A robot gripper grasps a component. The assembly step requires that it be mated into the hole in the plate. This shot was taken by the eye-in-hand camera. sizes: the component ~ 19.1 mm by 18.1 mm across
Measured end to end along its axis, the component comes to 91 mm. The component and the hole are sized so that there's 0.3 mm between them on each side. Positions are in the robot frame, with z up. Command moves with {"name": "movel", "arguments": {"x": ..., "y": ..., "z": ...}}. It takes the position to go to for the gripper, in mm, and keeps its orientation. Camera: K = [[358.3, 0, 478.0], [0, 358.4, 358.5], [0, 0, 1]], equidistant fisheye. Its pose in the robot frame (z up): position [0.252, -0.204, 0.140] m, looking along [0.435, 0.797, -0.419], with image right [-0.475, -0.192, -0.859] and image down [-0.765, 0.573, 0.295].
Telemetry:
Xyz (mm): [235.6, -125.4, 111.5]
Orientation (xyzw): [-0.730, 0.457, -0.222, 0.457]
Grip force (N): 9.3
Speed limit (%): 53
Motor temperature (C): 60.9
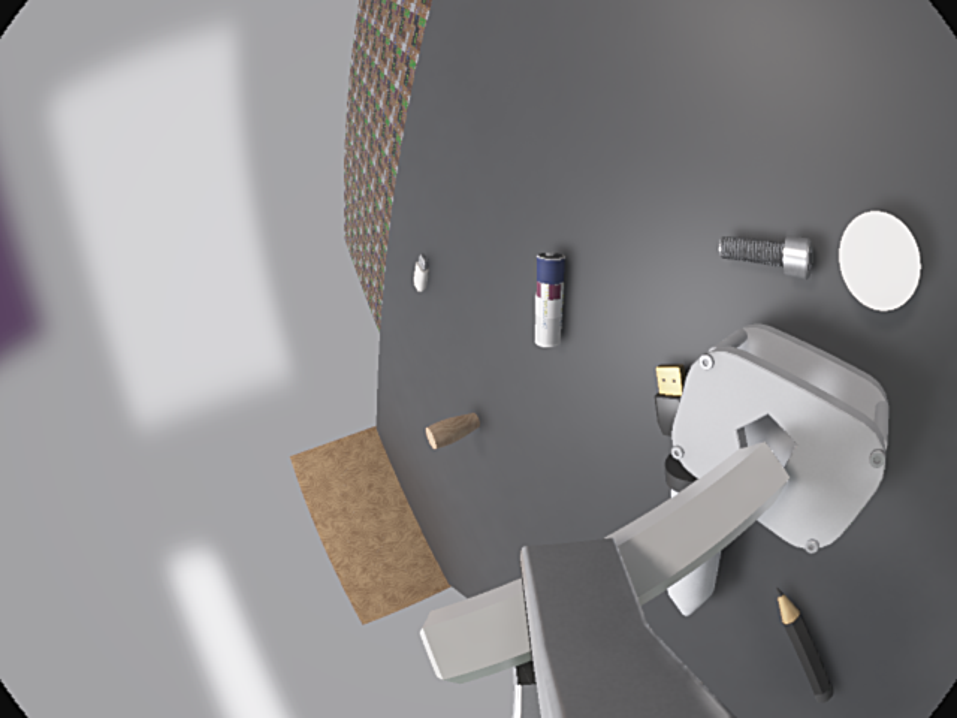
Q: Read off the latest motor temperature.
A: 60.9 C
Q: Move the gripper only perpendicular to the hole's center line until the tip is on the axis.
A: {"name": "movel", "arguments": {"x": 239.4, "y": -124.6, "z": 111.5}}
